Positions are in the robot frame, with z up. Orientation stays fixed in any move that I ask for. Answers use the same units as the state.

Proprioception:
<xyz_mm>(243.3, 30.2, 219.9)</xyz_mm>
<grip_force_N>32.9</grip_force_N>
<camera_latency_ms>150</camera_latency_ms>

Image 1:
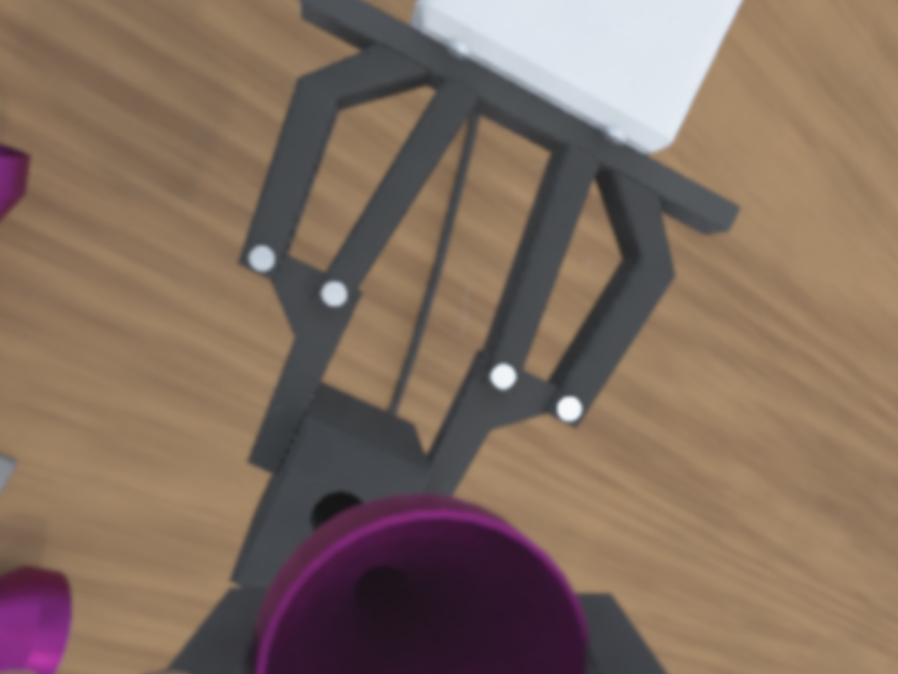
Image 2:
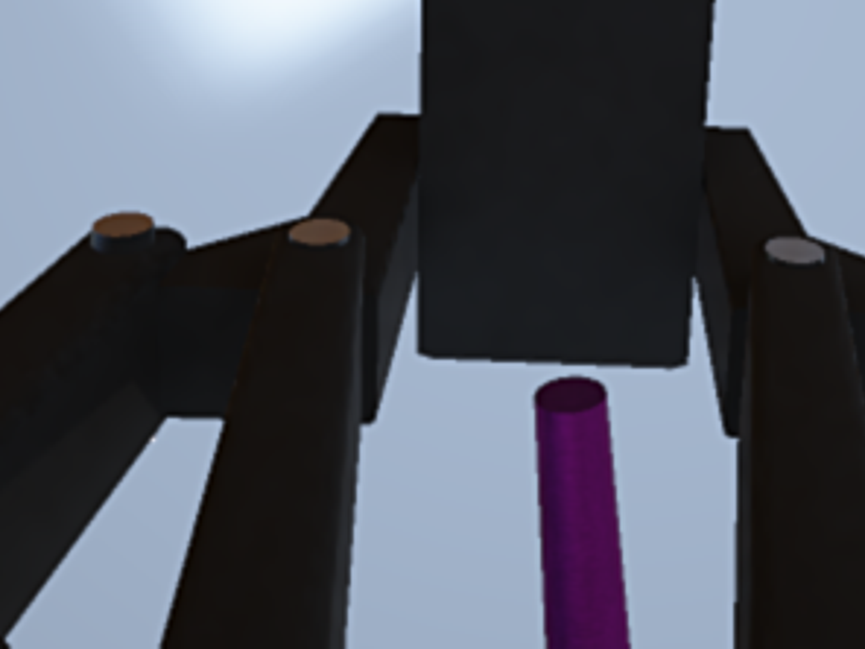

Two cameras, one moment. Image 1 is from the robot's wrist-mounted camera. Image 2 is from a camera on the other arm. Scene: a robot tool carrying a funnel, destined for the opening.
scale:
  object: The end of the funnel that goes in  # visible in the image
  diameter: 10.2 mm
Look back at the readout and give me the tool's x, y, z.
(243.3, 30.2, 219.9)
